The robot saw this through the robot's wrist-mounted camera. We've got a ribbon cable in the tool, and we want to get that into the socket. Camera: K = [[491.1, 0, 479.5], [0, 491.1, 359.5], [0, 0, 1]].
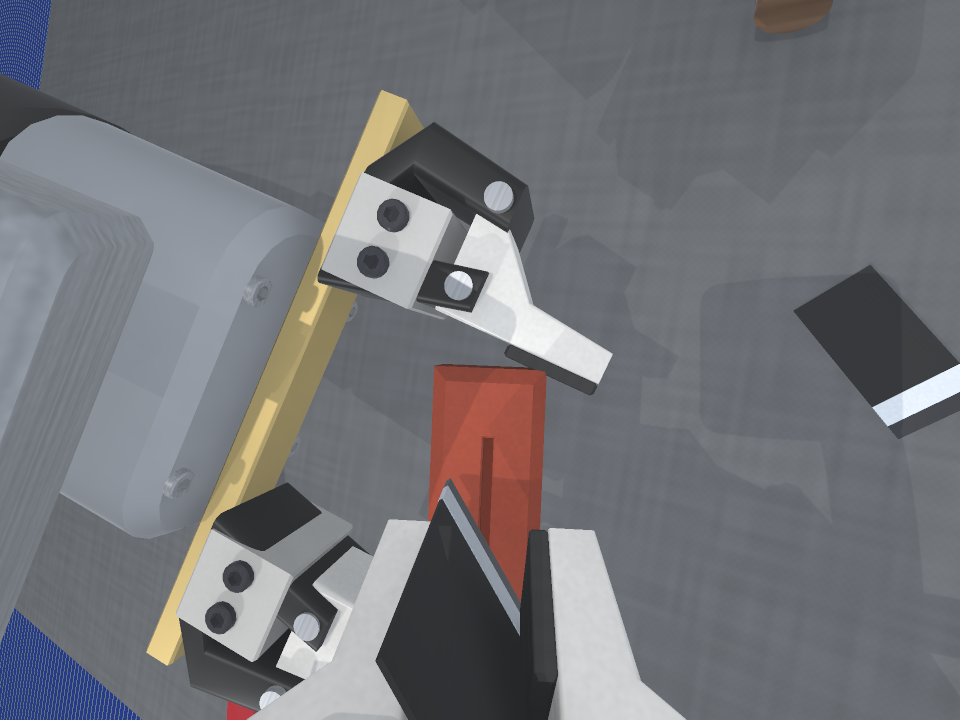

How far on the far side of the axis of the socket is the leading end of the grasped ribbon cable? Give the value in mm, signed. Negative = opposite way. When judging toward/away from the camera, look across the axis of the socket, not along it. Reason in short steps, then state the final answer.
Tip at [484, 543], socket at [485, 510]
Gap along the axis ≈ 3.5 mm
Pushed straight in, it lands at [485, 534]
Its miss has a component of 23.9 px away from the camera
Scale that way ≈ 6.36 px/mm
Offset = 23.9 / 6.36 = 3.8 mm
Answer: +3.8
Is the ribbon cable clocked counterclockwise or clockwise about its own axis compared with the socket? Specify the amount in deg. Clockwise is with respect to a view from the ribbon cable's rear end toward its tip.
32° counterclockwise
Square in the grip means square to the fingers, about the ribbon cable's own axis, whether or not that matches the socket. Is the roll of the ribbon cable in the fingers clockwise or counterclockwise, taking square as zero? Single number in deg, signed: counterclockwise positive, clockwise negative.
+32
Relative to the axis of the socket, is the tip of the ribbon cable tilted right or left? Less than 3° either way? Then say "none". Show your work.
Tip at [484, 543]
30 mm back along its center line: [475, 675]
If it were straight, that would be at [475, 675]
The difference has a component of 0.0 px right
At about 11.34 px/mm, that's 0.0 / 11.34 = 0.0 mm
Its rear end leans asin(0.0 / 30) = 0° that way
Answer: none
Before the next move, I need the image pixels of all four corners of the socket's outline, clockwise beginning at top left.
[483, 437], [493, 438], [487, 583], [477, 582]
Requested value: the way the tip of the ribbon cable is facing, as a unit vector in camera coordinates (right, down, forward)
[0.04, -0.01, 1.00]
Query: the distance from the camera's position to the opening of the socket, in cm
8.0 cm
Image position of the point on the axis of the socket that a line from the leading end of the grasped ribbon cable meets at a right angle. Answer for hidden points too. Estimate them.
[485, 518]
